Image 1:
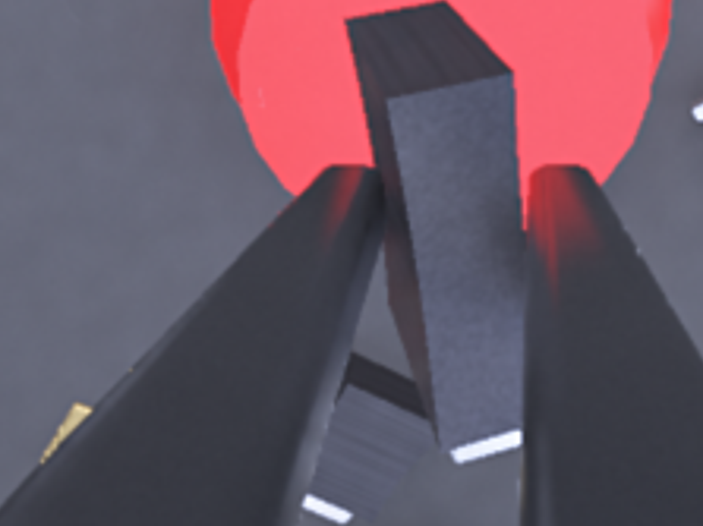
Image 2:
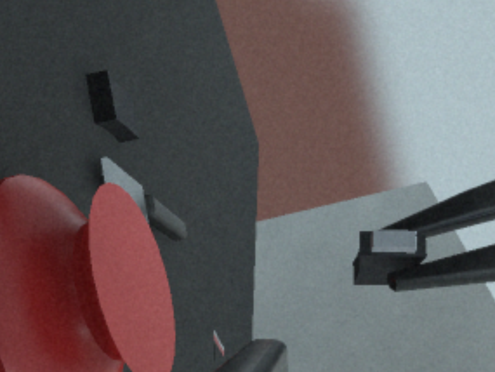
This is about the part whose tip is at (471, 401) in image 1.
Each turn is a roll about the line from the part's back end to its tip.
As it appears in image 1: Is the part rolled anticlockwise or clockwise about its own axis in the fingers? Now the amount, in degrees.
Anticlockwise, 17°
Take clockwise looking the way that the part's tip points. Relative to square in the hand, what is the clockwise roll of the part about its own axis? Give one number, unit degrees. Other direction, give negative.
-17
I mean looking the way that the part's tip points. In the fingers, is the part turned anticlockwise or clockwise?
Anticlockwise
